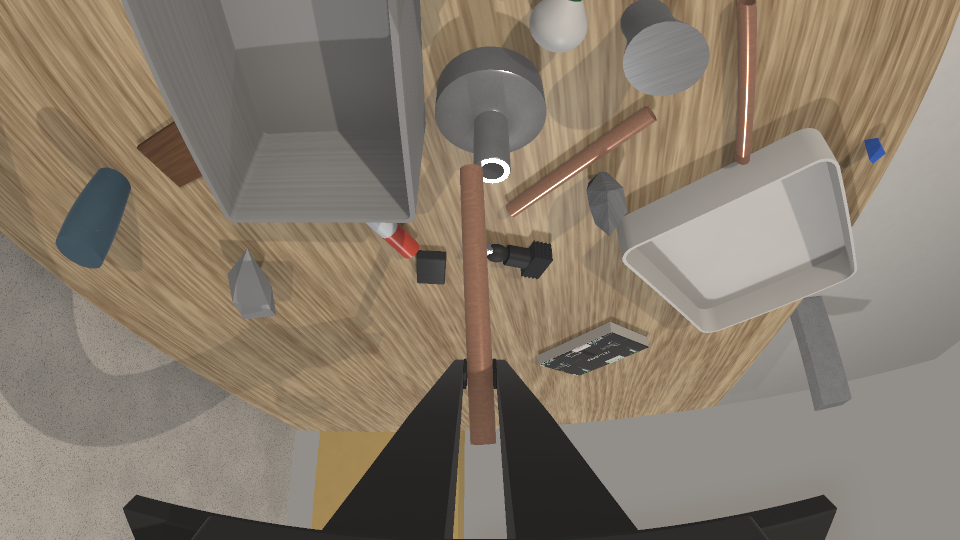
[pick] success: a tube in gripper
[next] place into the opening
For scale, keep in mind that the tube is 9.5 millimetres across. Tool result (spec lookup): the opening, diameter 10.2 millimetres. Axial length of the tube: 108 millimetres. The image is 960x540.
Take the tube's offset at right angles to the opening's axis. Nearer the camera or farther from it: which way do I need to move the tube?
Farther from it.
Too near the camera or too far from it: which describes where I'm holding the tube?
Too near the camera.
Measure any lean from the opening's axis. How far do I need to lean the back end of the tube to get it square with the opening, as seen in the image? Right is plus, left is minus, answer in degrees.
-2°
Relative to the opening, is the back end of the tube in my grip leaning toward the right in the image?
Yes
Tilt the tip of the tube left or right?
Right
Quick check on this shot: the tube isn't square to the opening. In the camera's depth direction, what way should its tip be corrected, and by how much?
Away from the camera, 17°
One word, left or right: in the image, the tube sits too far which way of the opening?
left
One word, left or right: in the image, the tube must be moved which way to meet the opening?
right
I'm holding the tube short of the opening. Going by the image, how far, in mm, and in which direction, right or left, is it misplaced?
8.7 mm, left
